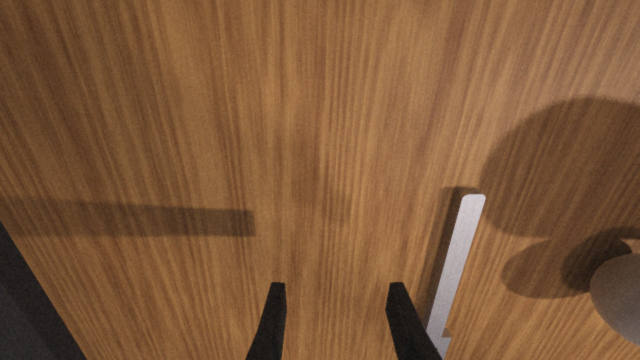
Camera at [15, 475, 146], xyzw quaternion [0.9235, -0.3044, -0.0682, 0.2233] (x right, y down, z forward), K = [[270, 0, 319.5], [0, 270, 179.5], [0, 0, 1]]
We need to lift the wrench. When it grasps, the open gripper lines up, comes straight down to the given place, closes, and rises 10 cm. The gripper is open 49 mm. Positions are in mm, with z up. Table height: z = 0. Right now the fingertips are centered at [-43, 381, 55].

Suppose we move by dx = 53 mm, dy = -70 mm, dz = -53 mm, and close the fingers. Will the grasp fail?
No.

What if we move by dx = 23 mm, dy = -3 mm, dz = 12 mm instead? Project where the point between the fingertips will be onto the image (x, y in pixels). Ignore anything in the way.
[386, 301]

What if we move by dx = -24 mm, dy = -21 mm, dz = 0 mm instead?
[322, 337]

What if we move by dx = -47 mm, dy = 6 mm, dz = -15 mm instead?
[260, 302]
